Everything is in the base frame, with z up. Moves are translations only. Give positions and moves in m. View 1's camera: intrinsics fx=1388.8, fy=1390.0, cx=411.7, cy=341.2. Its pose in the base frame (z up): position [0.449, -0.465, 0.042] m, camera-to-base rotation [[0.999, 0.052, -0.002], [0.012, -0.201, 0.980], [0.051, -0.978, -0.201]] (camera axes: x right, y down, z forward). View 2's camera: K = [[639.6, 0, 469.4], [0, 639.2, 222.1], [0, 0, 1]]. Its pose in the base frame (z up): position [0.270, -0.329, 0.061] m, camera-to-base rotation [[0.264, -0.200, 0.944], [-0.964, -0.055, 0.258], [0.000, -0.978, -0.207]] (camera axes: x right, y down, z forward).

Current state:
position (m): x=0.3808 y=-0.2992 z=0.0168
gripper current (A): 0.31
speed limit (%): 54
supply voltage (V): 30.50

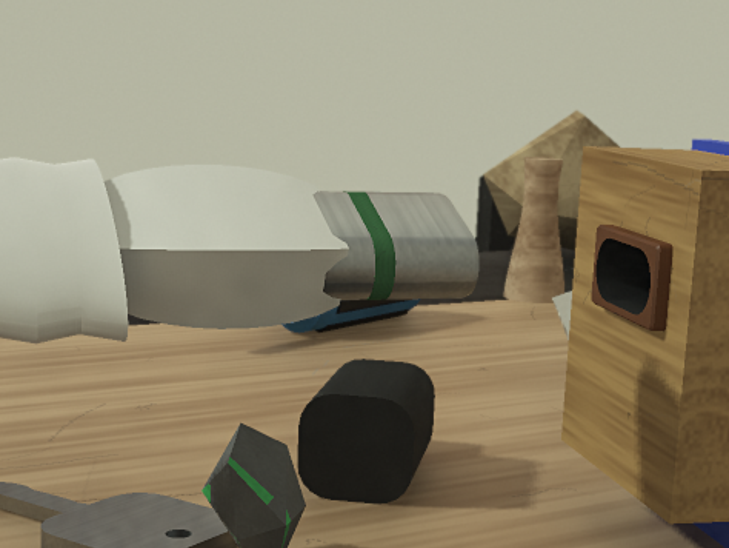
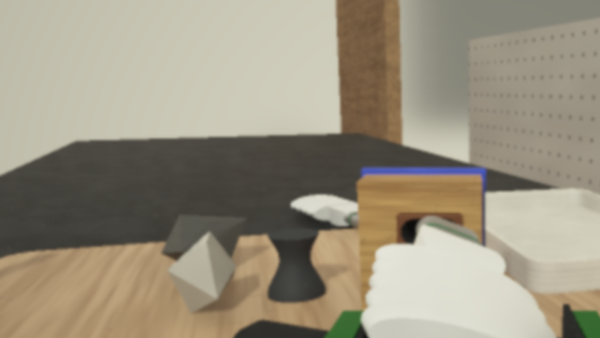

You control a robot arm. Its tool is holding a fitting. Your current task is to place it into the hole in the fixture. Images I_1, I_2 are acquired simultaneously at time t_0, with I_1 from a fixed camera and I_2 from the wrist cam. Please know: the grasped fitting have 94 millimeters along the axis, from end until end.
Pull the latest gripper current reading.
0.31 A
